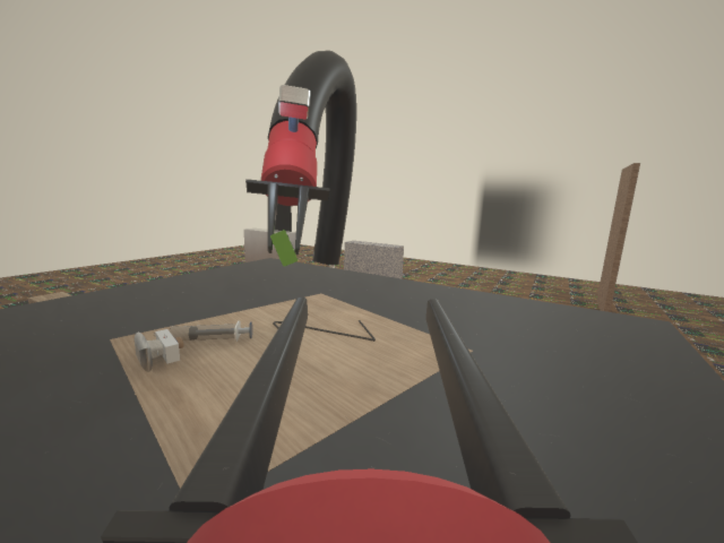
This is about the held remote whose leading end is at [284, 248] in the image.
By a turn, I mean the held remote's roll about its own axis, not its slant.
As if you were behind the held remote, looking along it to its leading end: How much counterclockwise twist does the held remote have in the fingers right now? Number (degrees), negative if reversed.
-26
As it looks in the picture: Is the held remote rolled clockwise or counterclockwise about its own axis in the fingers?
counterclockwise
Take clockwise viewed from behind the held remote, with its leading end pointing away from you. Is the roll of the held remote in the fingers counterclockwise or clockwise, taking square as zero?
clockwise
